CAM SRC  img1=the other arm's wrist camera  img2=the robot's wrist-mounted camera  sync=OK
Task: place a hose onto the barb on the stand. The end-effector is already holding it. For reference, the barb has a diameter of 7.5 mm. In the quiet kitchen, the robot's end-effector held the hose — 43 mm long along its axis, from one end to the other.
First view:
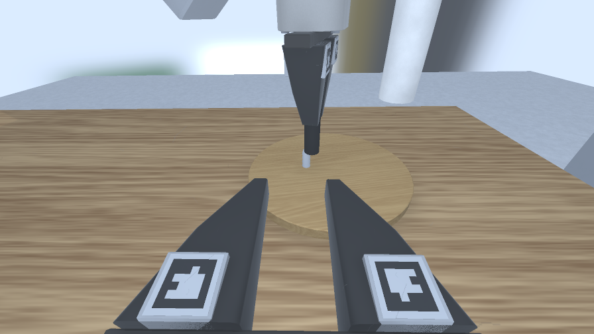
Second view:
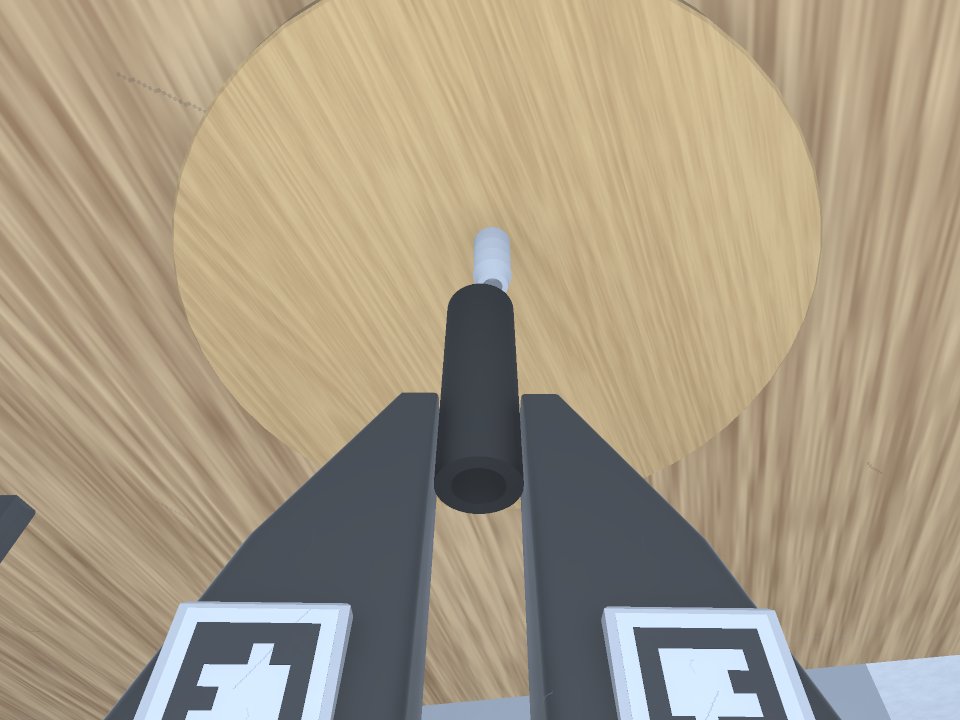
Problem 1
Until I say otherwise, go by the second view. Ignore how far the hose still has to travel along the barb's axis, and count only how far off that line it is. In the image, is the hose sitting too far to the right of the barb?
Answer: No
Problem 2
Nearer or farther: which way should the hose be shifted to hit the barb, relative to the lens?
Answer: Nearer
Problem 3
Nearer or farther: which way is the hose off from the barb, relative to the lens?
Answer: Farther
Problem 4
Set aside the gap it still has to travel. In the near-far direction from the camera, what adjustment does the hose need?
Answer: Move it nearer the camera.
